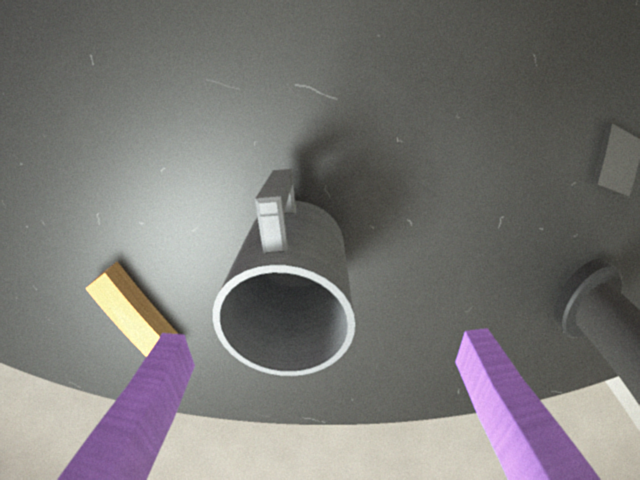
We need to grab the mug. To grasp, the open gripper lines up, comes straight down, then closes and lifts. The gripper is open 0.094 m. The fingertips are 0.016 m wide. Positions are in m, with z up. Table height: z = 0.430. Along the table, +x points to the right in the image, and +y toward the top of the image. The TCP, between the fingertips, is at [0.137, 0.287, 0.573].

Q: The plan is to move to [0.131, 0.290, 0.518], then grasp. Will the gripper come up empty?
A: Yes
